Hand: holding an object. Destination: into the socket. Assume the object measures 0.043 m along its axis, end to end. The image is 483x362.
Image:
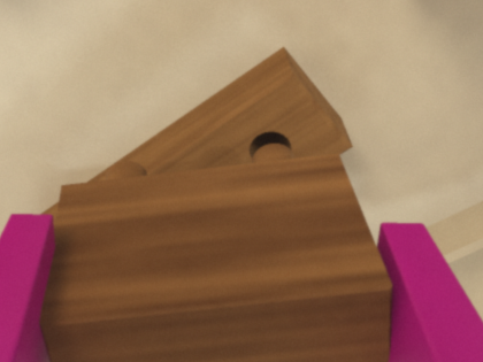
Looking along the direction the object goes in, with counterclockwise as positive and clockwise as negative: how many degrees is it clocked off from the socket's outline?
-31.7°
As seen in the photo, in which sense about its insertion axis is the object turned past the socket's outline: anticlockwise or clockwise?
clockwise
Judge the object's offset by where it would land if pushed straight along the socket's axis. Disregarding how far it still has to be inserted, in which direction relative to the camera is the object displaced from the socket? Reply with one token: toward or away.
toward
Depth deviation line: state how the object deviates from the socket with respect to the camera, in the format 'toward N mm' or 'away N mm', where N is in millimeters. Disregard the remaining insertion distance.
toward 12 mm
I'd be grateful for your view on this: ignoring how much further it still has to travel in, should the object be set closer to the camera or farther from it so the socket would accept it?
farther
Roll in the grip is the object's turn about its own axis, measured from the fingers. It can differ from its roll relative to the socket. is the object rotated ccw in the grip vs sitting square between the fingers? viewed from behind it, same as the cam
yes
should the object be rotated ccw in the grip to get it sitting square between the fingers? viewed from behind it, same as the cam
no
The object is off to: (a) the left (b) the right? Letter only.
a
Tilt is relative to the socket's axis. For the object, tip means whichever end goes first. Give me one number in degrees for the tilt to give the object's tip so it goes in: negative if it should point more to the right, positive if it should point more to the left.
-2.6°
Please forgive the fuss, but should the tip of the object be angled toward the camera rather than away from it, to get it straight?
No
